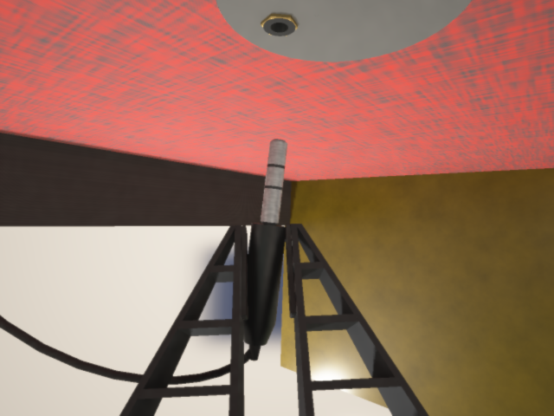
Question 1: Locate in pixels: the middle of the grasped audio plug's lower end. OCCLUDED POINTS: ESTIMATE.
(279, 140)

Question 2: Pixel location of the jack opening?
(279, 27)

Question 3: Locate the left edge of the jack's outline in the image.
(270, 27)

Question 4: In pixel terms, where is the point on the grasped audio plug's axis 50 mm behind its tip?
(262, 281)

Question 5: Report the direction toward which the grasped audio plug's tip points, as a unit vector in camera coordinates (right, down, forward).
[0.12, -0.99, 0.03]

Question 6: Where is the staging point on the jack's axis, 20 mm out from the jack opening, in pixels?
(277, 78)

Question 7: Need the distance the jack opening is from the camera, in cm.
14.9 cm

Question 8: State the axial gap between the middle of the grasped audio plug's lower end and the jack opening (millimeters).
46 mm

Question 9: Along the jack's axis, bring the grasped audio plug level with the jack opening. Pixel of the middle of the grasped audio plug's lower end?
(283, 12)

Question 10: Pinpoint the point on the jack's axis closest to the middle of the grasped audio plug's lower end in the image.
(275, 146)

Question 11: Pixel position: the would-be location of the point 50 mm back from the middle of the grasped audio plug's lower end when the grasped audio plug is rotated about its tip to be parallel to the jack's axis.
(274, 282)

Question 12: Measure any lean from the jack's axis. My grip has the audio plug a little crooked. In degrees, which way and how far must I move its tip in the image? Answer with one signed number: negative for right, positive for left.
5°

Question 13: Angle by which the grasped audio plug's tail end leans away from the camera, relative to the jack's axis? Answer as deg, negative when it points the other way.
0

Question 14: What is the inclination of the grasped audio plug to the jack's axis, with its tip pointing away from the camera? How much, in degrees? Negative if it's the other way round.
0

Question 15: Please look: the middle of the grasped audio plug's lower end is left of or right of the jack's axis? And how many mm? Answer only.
Right, 1 mm

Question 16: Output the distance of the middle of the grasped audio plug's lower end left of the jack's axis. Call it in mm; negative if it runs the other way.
-1

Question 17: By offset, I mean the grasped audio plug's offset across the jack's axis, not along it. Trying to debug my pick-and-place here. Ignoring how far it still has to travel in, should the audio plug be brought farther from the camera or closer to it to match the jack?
Farther

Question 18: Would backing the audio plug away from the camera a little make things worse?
No

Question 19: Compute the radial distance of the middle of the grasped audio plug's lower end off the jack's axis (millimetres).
10 mm
